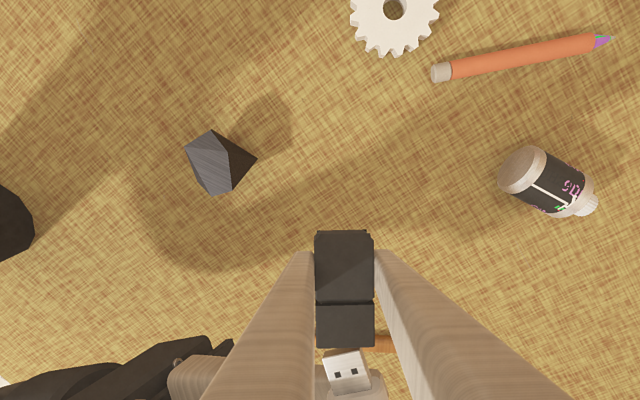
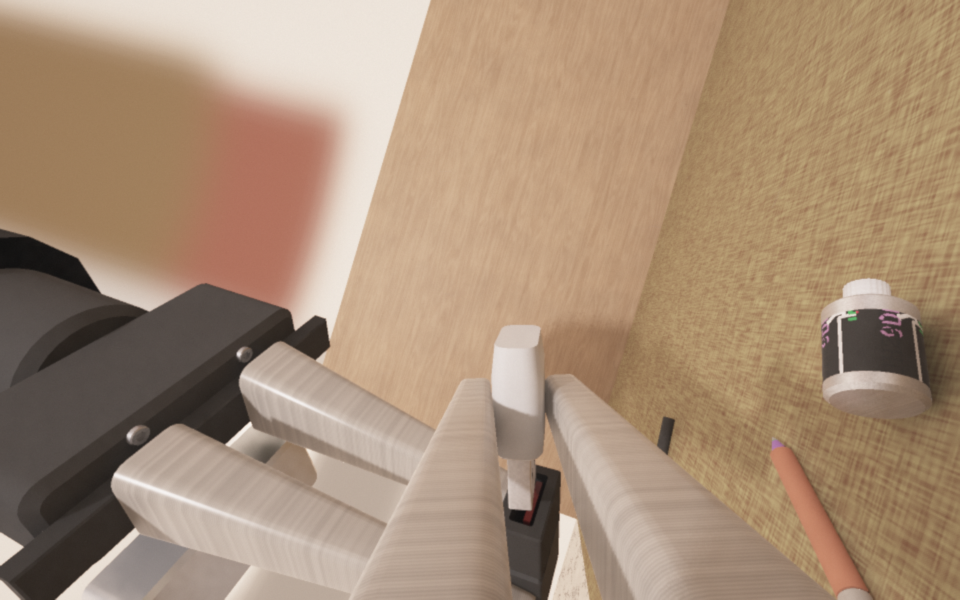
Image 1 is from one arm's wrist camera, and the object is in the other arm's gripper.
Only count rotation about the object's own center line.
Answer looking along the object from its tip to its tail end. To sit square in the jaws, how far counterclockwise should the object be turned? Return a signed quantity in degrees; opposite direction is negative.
-11
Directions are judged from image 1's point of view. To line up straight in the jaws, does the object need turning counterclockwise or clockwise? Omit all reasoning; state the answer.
Clockwise
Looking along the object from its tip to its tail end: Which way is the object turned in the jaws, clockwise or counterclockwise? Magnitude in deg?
Counterclockwise, 11°
